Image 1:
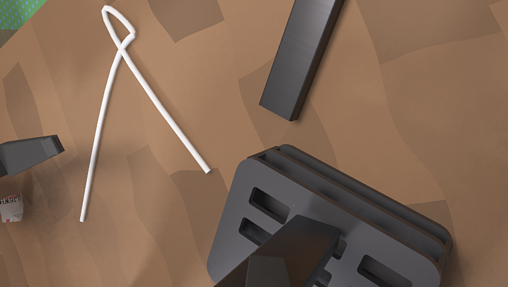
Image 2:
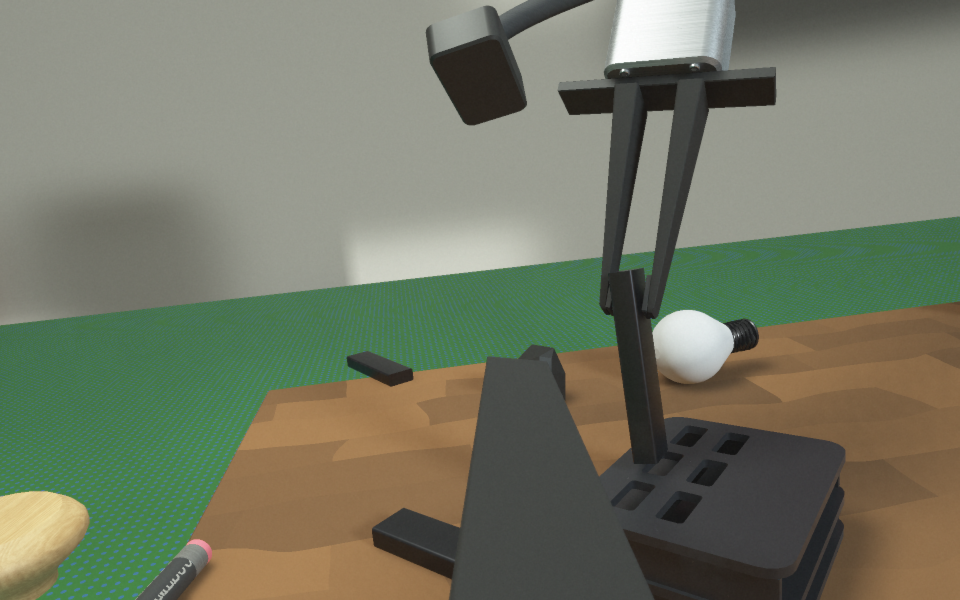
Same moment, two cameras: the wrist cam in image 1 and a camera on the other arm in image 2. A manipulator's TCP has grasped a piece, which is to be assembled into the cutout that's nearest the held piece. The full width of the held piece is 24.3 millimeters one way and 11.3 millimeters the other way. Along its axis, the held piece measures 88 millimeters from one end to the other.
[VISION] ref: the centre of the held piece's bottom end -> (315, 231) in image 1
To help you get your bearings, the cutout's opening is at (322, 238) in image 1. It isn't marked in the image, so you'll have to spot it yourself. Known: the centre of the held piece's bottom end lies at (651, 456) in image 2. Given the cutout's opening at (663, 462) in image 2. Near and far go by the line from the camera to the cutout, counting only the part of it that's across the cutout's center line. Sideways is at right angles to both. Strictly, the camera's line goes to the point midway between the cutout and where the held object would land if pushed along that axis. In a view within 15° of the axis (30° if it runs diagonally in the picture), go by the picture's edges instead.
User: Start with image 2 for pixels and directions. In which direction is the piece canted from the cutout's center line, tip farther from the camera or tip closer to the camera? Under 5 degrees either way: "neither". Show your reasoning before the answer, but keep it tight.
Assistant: If it were straight, the piece would be seen about 64° from end-on
It's seen about 74° from end-on
Its tail end leans 74 - 64 = 10° farther from the camera, so its tip points closer to the camera
=> closer
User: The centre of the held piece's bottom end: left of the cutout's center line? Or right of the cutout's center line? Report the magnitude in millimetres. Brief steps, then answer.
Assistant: Tip at (651, 456), cutout at (663, 462)
Gap along the axis ≈ 4.2 mm
Pushed straight in, it lands at (651, 464)
Its miss has a component of 11.9 px left
Scale that way ≈ 2.2 px/mm
Offset = 11.9 / 2.2 = 5.4 mm
=> 5.4 mm left
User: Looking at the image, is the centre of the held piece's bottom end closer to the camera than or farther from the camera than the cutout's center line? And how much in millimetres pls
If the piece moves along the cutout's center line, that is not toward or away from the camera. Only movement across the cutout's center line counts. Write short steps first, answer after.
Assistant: Image 2: tip at (651, 456), cutout at (663, 462)
Image 1: tip at (315, 231), cutout at (322, 238)
Let g be the gap along the axis, d the offset away from image 2's camera, and s the offset to the right in image 2
s ≈ -5.4 mm
In image 2 it looks 3.0 mm out along the axis: 0.9 g + 0.44 d = 3.0
In image 1 it looks -0.1 mm out along the axis: 0.55 g - 0.56 d + 0.62 s = -0.1
Solving: g = 4.2 mm, d = -1.7 mm
=> 1.7 mm closer
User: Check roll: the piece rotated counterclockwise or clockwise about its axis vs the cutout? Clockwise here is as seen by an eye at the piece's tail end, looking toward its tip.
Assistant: counterclockwise
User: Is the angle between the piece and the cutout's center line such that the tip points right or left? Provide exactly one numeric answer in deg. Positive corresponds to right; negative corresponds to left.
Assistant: 5
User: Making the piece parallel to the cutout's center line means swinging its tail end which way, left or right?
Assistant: right
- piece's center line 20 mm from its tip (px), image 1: (304, 244)
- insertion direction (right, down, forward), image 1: [0.53, -0.19, 0.82]
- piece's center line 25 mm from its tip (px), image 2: (644, 403)
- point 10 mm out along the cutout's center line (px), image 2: (662, 443)
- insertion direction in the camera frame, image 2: [0.09, 0.97, 0.21]
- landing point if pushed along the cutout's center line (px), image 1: (319, 228)
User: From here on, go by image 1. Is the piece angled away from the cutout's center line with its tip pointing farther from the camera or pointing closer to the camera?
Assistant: farther
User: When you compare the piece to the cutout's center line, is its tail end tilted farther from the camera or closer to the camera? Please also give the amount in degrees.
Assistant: 10 degrees closer
